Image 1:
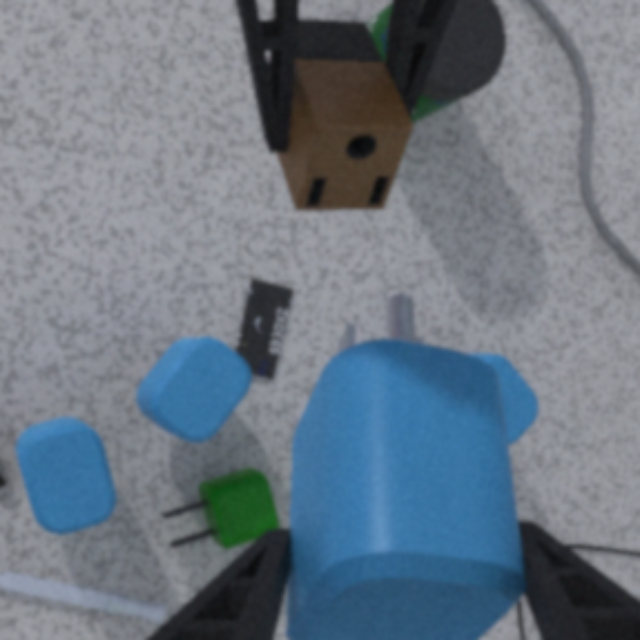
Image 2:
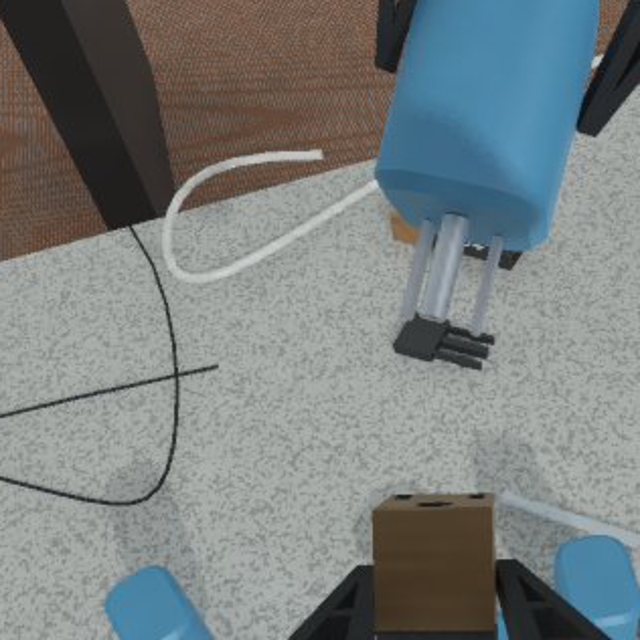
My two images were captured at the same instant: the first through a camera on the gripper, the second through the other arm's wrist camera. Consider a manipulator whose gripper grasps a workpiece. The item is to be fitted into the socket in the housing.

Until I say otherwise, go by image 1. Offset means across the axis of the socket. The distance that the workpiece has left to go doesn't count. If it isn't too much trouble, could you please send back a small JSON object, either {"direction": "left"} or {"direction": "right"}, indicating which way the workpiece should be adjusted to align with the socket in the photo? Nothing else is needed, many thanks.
{"direction": "right"}
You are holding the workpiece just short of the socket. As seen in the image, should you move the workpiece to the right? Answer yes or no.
Yes
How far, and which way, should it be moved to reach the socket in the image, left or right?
4 mm right
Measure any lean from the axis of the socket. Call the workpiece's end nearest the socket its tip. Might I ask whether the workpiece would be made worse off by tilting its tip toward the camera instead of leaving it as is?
No
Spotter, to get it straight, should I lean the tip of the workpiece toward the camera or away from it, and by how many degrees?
Toward the camera, 7°
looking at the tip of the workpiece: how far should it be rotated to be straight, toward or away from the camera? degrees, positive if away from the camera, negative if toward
-7°
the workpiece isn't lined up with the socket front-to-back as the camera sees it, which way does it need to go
forward, toward the camera
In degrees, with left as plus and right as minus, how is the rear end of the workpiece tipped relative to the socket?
+14°
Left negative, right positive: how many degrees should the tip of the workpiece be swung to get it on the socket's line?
-14°
